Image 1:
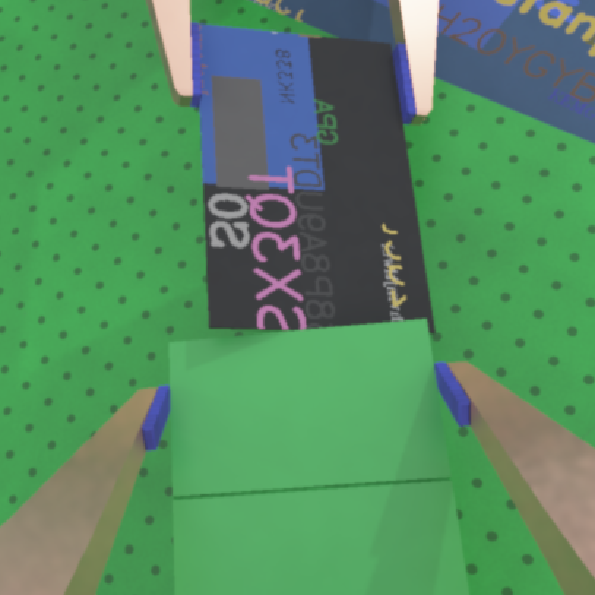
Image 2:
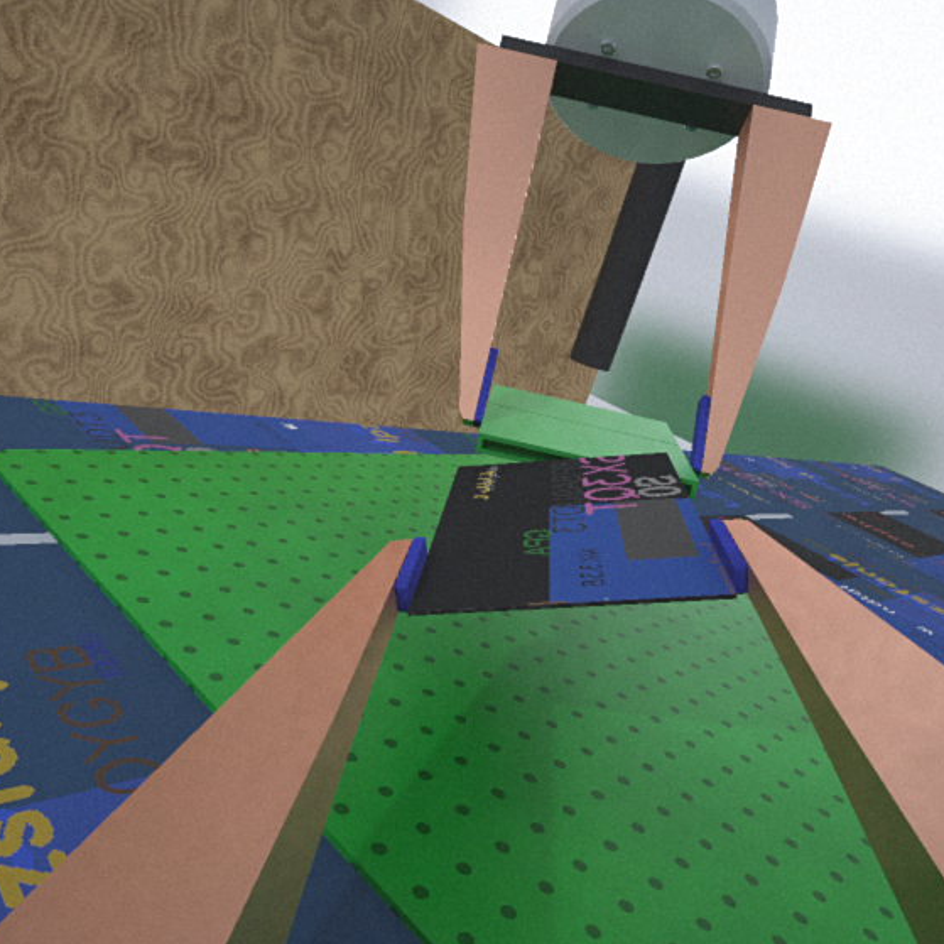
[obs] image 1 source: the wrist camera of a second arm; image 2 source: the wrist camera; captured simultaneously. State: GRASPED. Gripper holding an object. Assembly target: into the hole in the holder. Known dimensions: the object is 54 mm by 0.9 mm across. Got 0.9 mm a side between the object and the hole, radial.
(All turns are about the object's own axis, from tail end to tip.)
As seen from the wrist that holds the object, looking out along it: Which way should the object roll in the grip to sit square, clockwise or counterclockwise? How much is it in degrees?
0.0 deg

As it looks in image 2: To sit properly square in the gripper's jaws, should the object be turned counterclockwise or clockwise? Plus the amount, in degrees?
0.0 deg

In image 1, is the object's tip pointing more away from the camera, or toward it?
Toward
